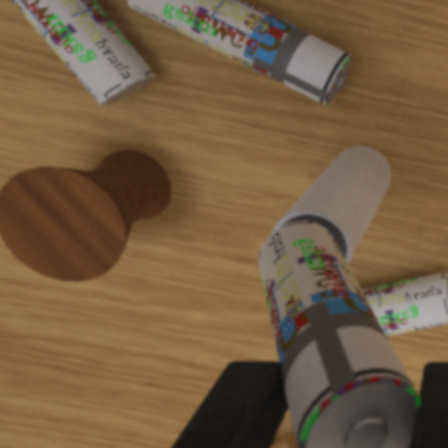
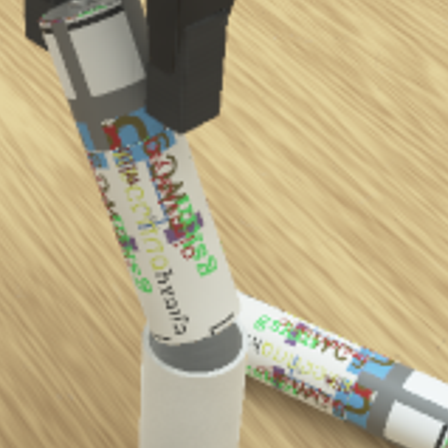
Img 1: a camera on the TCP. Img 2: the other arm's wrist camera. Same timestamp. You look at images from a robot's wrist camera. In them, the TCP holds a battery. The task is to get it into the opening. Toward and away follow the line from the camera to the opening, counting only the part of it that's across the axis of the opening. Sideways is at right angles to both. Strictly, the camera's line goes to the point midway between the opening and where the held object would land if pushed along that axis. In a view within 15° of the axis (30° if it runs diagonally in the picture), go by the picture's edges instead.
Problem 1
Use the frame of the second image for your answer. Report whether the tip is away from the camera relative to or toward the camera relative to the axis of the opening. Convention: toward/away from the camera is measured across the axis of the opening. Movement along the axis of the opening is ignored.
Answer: Toward

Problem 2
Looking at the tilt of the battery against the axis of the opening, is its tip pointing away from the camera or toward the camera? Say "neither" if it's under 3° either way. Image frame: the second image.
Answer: Toward

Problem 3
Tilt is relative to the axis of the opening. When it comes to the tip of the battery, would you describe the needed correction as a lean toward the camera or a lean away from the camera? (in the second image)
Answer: Away

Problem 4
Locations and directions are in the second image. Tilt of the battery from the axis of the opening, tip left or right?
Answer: Right

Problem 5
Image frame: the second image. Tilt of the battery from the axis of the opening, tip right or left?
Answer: Right
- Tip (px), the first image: [298, 255]
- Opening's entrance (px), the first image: [310, 247]
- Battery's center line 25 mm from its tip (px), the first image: [316, 303]
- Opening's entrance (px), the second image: [195, 338]
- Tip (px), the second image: [196, 321]
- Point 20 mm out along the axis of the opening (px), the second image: [200, 262]
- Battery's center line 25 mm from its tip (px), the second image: [156, 205]
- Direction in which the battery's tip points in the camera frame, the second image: [0.33, 0.87, 0.36]
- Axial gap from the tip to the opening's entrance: 6 mm
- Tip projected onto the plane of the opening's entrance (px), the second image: [195, 343]
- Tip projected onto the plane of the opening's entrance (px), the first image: [306, 243]
